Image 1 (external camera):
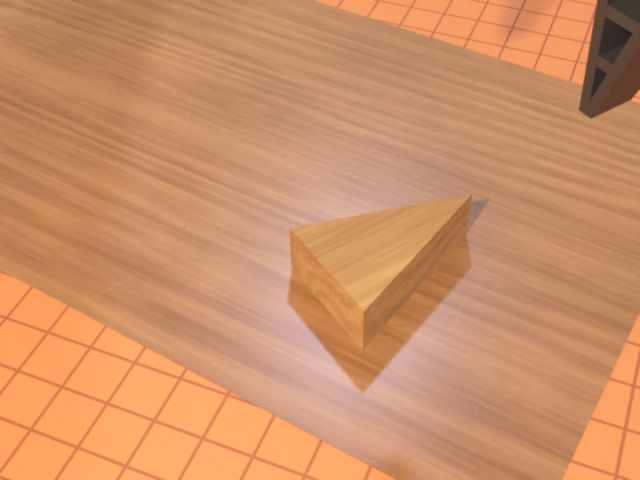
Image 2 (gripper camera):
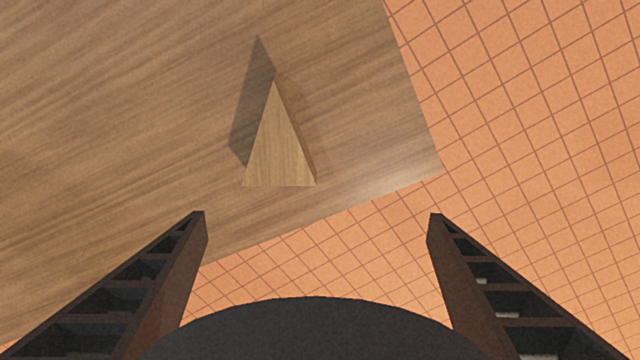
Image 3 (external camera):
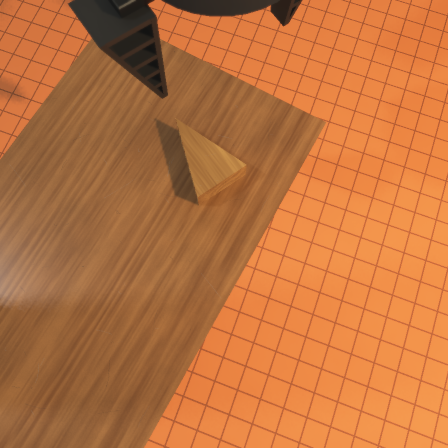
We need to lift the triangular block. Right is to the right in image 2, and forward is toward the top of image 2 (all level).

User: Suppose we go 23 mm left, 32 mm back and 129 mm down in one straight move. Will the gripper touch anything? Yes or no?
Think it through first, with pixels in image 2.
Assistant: Path of the gripper's tip: (317, 226) to (283, 155)
Height above the table: 115 mm to -14 mm
After 121 mm, a finger hits the table at (353, 151).
Answer: Yes
